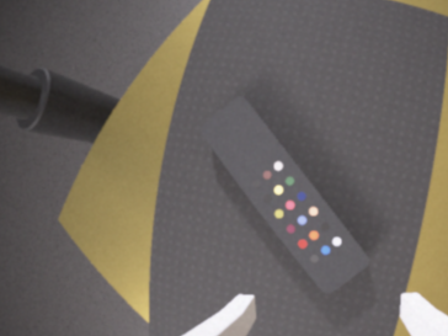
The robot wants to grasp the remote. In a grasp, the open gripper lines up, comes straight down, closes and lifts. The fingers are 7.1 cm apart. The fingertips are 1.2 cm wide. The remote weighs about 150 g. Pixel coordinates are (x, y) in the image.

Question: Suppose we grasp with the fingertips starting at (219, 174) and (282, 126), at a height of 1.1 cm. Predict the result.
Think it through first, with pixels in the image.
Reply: Way in: clear.
The fingers overlap it by 0.9 cm from their tips.
Width at the pads: 4.9 cm
Once gripped, the pads press on it head-on.
Weight: about 150 g
Center of mass: (283, 193), 4.8 cm horizontally from the middle of where it's gripped
The pads can hold that.
Answer: It's held firmly, and lifts cleanly.
